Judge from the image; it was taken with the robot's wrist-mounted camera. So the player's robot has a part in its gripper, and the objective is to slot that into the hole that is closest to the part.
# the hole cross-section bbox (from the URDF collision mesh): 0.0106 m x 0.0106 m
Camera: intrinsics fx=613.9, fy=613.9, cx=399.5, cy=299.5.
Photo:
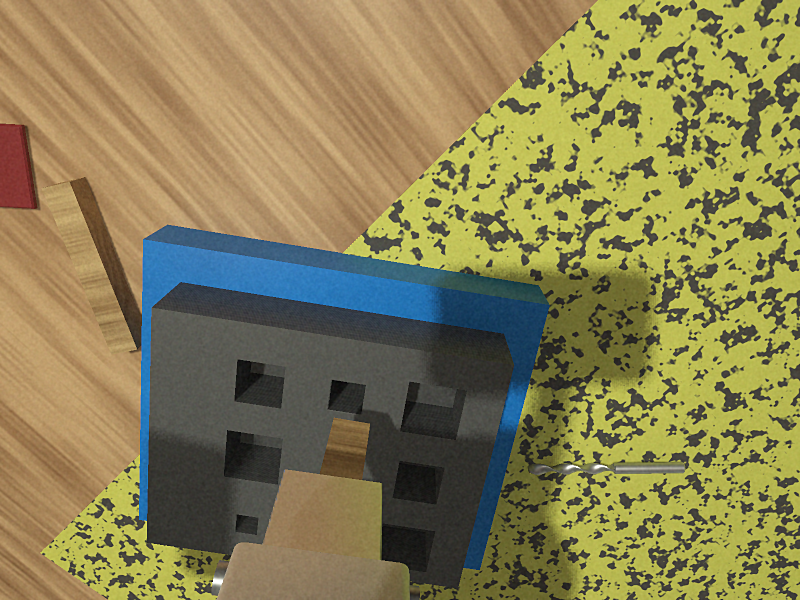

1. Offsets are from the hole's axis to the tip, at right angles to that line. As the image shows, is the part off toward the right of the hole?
Yes
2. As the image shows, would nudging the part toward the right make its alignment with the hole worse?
Yes
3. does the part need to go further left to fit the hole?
yes
